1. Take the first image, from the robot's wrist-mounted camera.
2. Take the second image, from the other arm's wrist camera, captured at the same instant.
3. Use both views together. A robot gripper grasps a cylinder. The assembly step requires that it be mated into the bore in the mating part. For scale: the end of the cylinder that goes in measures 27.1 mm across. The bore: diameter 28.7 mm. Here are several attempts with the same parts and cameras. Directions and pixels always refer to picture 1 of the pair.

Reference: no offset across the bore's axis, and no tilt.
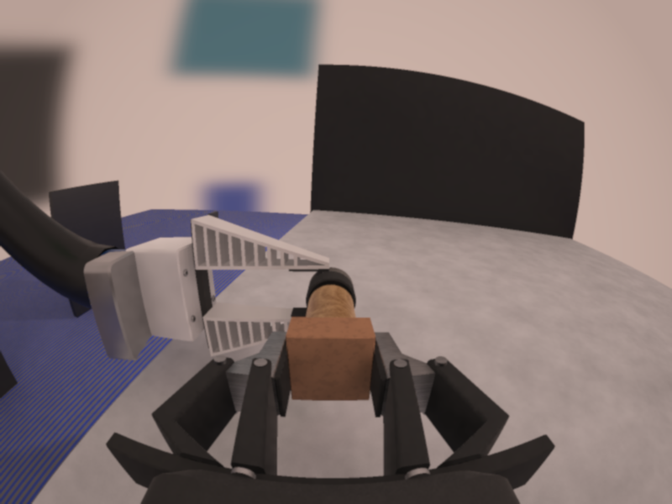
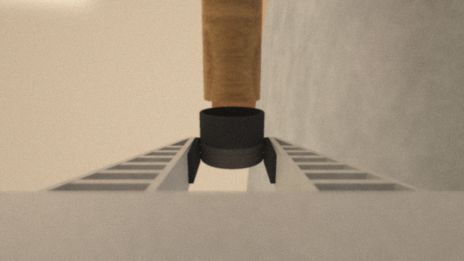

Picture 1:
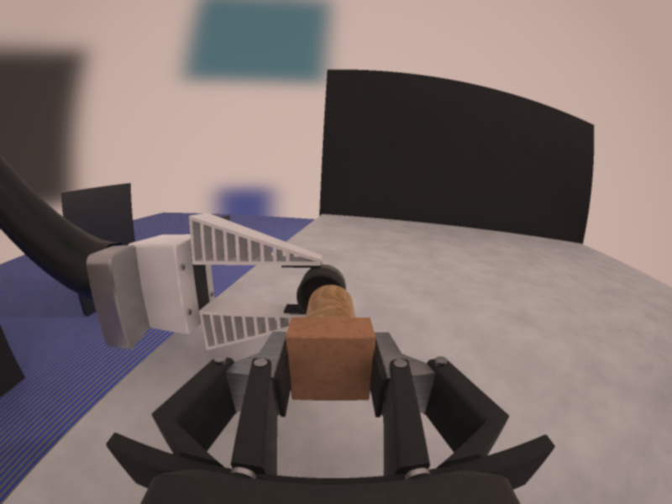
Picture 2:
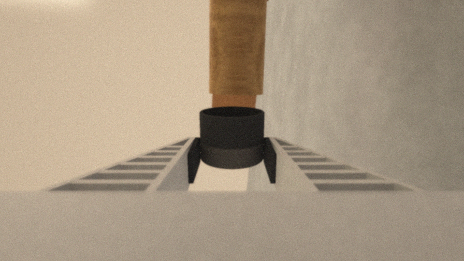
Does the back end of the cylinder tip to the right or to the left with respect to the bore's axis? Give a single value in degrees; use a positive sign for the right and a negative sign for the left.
3
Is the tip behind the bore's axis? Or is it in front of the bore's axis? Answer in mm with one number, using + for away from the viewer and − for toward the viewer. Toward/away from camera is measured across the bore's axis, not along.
0.9
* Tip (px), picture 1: [330, 305]
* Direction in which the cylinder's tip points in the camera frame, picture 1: [-0.02, -0.22, 0.98]
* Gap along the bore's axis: 8.0 mm

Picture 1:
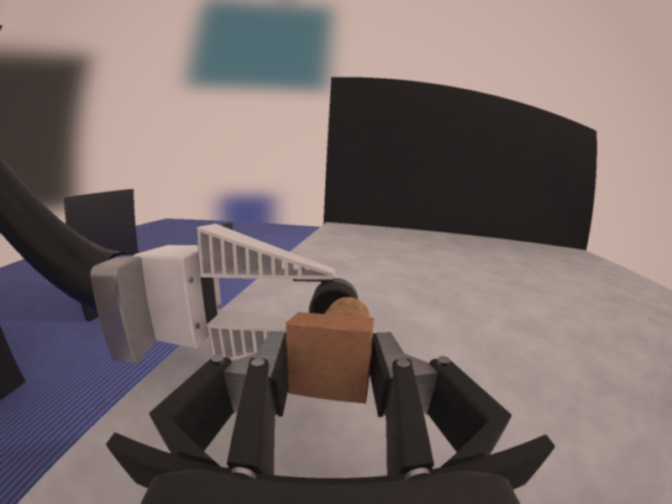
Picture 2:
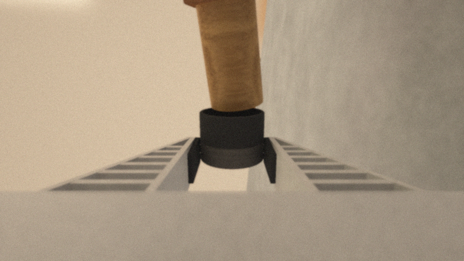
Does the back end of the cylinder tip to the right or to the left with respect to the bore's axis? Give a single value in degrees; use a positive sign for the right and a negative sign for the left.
-8
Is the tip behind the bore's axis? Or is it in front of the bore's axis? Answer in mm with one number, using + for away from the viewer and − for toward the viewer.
2.4
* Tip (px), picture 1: [348, 318]
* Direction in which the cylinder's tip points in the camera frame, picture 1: [0.18, -0.05, 0.98]
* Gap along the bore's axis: 2.8 mm

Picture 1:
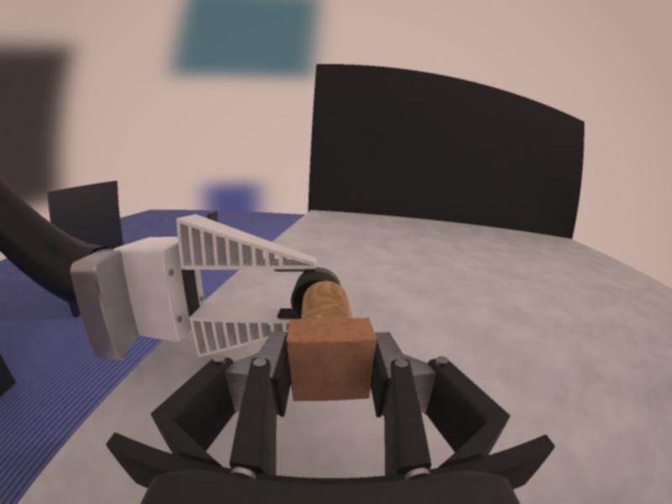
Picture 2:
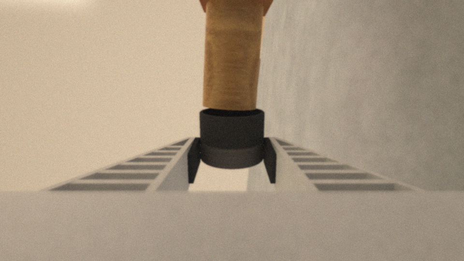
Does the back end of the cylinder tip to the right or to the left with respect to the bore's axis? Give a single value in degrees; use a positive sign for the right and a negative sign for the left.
4
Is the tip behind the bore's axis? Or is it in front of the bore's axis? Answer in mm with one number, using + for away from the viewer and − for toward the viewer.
-1.9
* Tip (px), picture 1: [325, 301]
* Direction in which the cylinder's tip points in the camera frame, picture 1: [-0.07, -0.28, 0.96]
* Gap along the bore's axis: 1.3 mm

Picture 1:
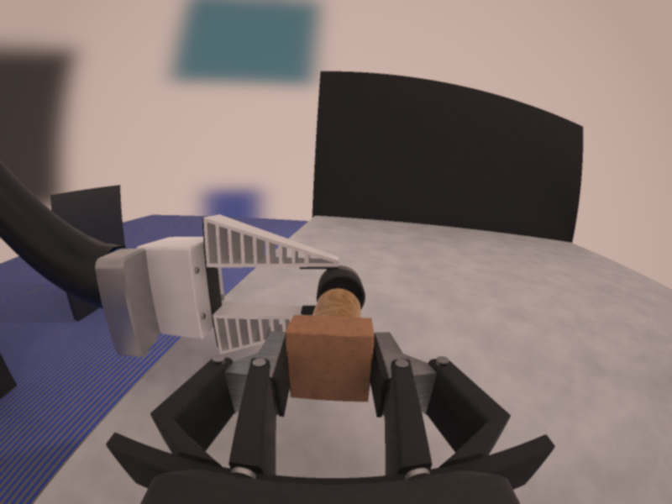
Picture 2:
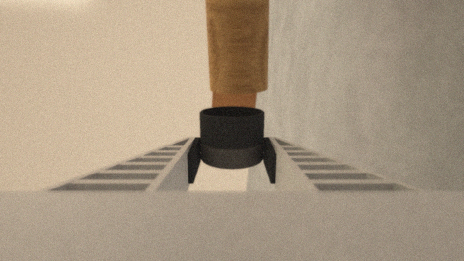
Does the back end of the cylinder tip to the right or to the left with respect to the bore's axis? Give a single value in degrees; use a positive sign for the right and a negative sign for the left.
-4
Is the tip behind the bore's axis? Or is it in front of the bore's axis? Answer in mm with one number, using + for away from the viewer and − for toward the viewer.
3.0
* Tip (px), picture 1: [338, 309]
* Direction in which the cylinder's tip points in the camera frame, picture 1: [0.06, -0.17, 0.98]
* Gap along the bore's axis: 11.1 mm
